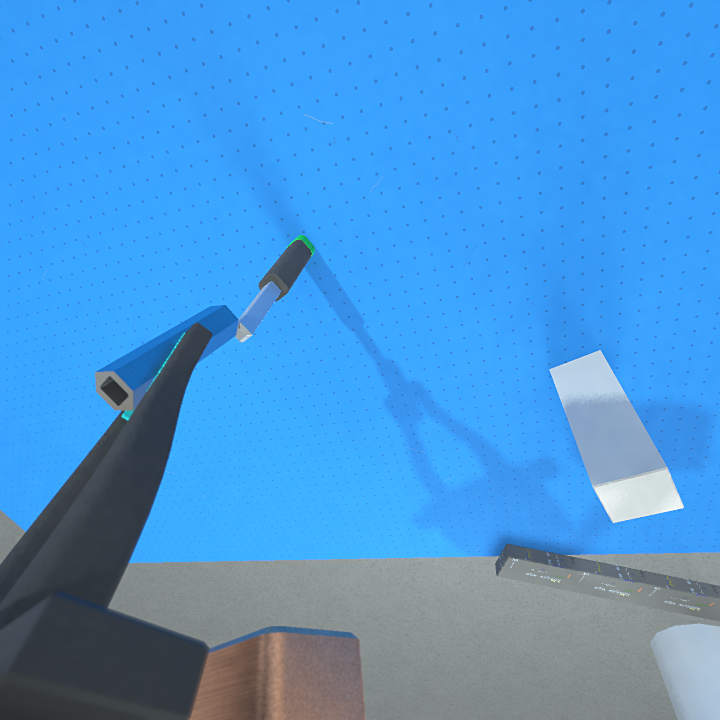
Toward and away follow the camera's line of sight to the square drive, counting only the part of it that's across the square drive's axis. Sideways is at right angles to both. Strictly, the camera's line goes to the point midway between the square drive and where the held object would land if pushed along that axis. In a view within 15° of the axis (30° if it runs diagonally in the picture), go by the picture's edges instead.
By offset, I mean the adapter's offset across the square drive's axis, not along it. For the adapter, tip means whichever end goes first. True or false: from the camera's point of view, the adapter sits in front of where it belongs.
True
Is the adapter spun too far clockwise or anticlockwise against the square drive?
anticlockwise
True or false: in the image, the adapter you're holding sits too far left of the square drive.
True
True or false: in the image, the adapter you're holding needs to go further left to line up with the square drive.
False
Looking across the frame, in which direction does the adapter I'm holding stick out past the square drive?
To the left.
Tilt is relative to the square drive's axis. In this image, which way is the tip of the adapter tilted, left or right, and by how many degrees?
Right, 12 degrees
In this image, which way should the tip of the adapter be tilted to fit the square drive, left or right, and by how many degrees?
Left, 12 degrees
